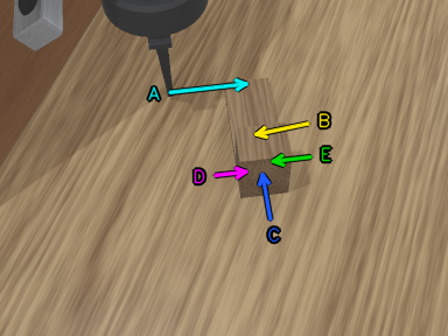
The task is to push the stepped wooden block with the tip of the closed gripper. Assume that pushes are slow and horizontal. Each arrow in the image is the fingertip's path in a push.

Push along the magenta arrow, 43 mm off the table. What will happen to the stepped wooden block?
It slides, and turns counterclockwise by about 5° (seen from above).
